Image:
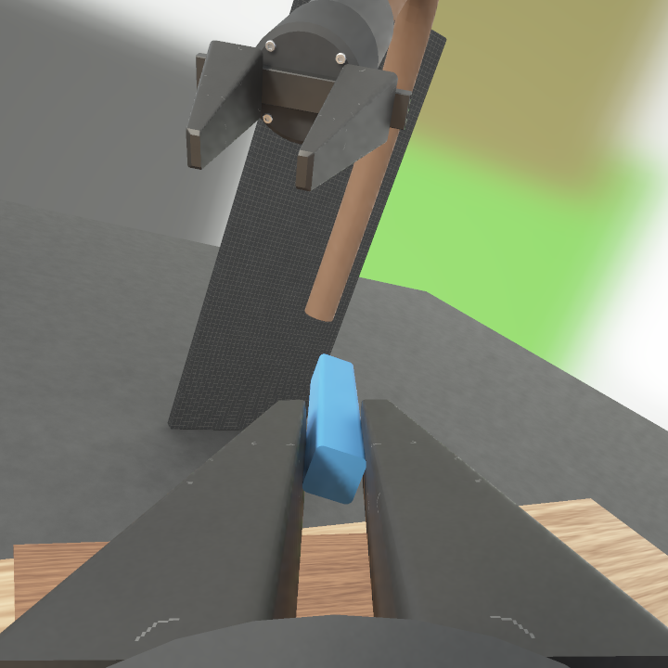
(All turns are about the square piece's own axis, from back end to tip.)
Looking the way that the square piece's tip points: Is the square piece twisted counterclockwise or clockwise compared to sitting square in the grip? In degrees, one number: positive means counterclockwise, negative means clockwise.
-19.7
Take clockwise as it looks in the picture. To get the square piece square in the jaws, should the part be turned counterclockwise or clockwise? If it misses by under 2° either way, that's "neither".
counterclockwise
